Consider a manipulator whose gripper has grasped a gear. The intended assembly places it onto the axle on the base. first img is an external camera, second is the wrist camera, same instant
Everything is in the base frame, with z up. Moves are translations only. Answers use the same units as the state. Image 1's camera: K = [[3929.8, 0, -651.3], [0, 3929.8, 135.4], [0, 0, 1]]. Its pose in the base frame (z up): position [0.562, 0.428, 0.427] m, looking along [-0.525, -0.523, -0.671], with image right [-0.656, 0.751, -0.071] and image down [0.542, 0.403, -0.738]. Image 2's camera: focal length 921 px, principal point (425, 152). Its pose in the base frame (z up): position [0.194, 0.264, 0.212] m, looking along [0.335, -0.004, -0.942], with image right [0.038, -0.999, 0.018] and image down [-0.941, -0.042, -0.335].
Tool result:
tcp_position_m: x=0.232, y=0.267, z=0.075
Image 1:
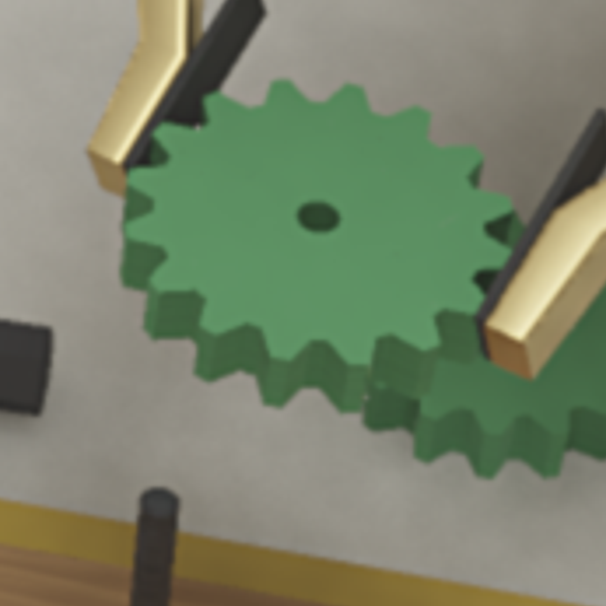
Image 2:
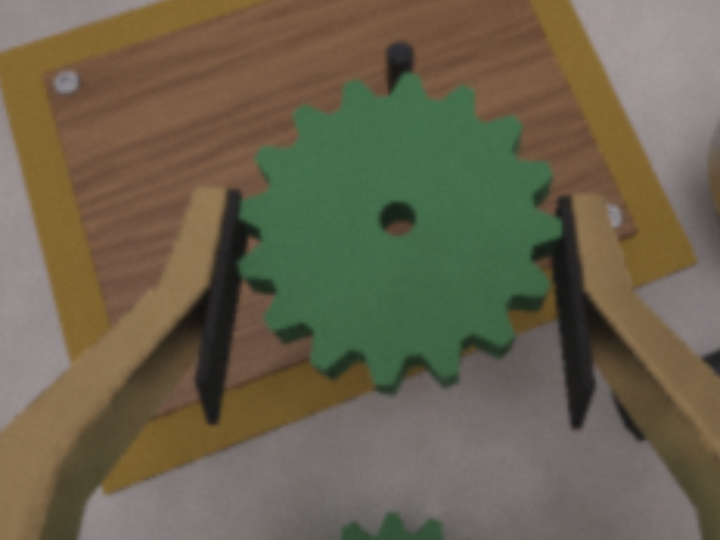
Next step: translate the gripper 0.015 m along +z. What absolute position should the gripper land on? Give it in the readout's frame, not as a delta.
x=0.232, y=0.267, z=0.090
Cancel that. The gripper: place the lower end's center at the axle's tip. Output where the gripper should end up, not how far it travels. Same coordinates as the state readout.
x=0.269, y=0.269, z=0.065
